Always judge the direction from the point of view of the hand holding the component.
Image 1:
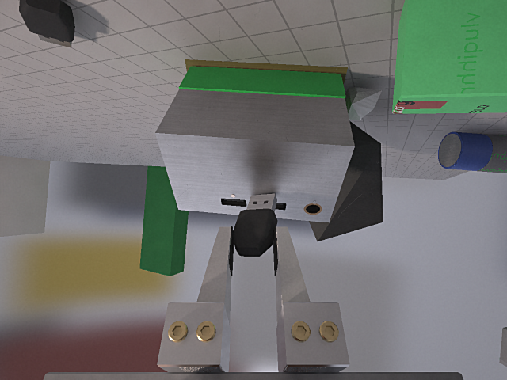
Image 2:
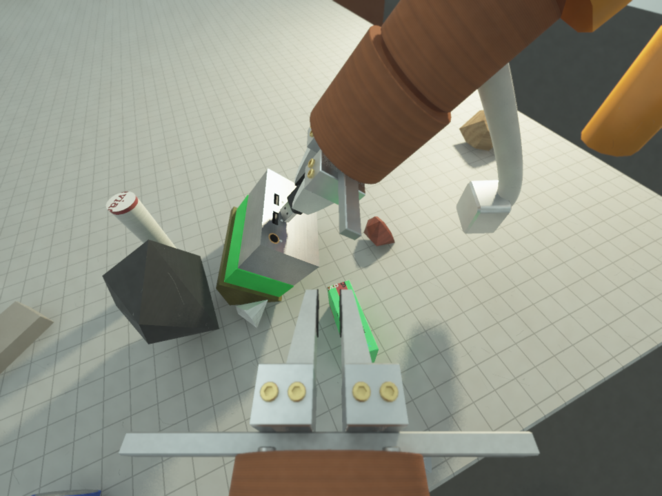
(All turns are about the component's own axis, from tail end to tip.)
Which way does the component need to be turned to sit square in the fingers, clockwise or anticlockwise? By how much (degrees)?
clockwise, 18°

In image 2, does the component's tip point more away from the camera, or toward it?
away
